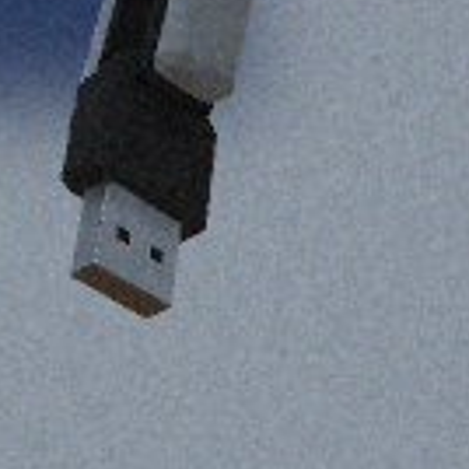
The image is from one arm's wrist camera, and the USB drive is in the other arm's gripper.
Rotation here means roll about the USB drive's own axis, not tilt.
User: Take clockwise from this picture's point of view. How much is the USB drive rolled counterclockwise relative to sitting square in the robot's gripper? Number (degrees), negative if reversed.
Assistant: -7.4
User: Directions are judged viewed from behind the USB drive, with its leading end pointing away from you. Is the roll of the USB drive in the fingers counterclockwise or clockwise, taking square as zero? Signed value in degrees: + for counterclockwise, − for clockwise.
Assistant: 7.4
